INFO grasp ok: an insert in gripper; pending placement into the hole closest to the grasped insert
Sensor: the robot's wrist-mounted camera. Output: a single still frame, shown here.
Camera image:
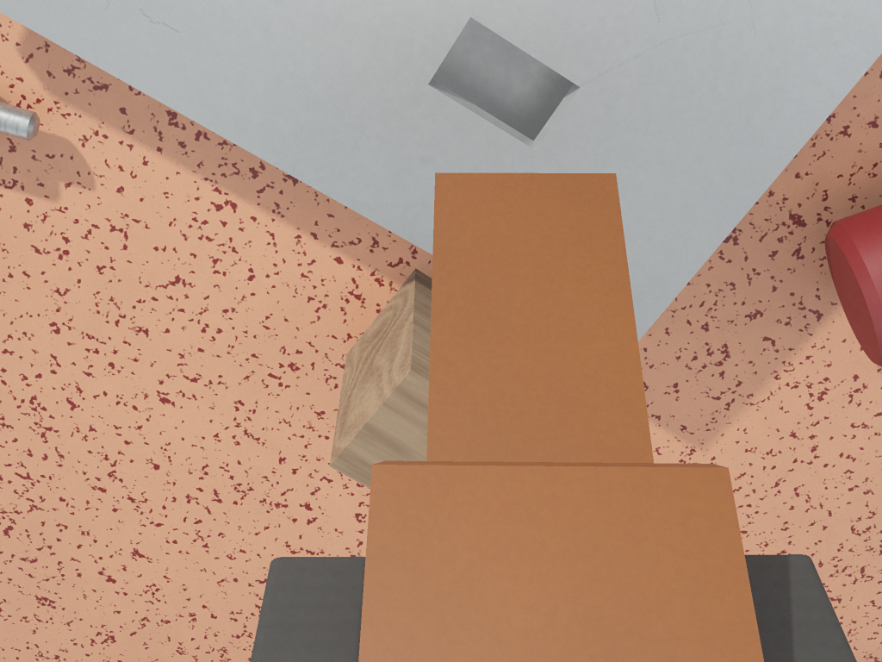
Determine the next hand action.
Swing the insert's tail end 5 degrees to the right and 20 degrees nearer to the camera, pivoting on its tip. Roll it 32 degrees clockwise, as seen from its tail end. Shift the insert 1.6 mm further from the camera. Then push it straight in.

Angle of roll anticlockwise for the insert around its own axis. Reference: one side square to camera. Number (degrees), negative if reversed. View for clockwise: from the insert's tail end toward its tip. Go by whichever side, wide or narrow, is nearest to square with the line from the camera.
-5

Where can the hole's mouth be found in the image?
[504, 85]

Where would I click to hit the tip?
[522, 210]

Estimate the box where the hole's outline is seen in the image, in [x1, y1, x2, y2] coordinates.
[428, 16, 580, 150]

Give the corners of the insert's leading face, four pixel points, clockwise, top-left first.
[435, 172], [616, 173], [604, 246], [436, 245]

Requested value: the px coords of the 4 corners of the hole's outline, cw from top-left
[470, 16], [580, 87], [535, 150], [428, 84]

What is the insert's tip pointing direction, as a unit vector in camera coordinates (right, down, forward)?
[0.02, -0.78, 0.63]

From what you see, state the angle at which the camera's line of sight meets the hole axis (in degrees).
18

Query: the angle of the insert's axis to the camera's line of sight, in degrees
45
